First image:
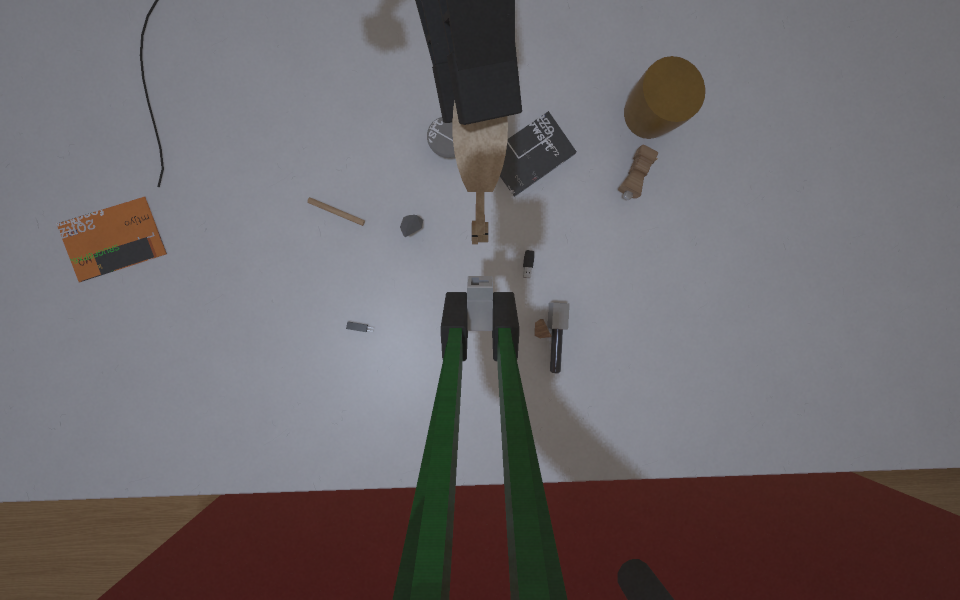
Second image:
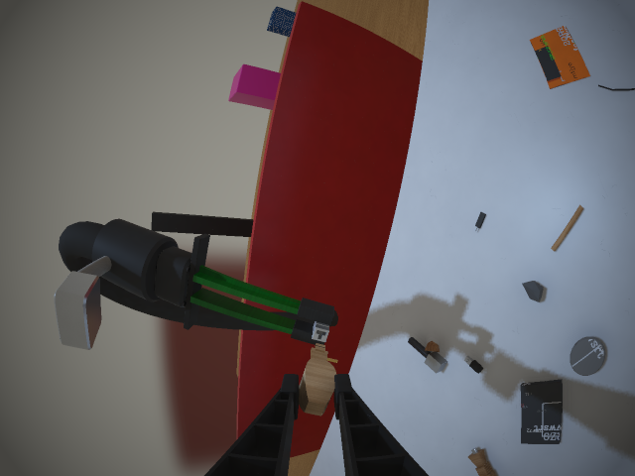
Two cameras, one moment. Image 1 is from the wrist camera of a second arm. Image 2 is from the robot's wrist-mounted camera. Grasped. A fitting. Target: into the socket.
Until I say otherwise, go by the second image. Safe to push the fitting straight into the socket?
Yes. It's lined up and straight, so push it straight in.
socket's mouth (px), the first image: (480, 281)
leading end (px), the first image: (480, 241)
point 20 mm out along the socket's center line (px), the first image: (480, 239)
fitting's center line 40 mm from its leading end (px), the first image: (480, 140)
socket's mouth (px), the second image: (320, 335)
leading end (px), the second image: (319, 347)
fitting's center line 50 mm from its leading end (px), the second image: (316, 391)
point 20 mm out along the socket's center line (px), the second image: (319, 348)
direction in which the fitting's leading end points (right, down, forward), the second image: [0.05, -0.16, 0.99]
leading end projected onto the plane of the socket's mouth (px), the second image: (320, 335)
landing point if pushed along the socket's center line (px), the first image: (480, 281)
